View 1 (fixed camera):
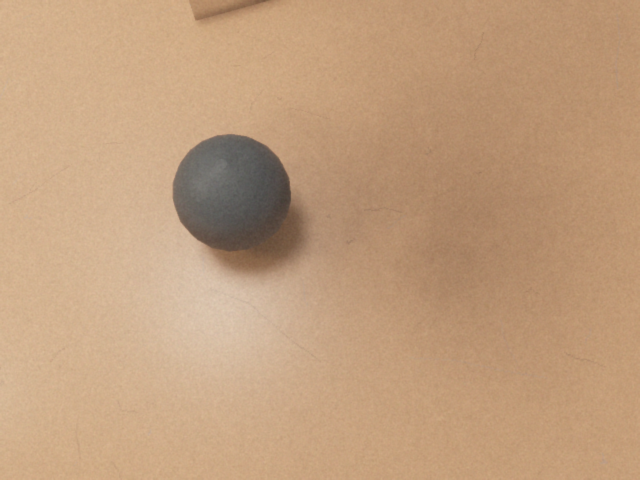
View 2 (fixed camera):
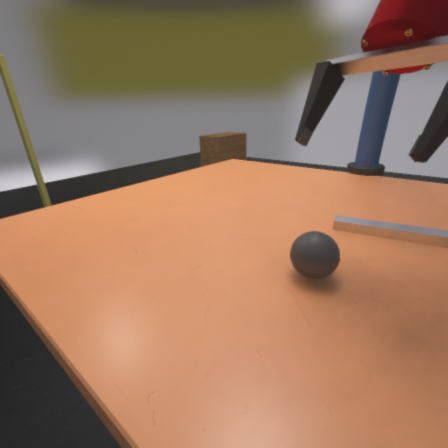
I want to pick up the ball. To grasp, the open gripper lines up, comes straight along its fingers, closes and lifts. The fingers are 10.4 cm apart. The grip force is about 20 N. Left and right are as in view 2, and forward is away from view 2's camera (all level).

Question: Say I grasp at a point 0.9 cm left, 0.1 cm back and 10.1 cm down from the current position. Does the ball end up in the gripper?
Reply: Yes
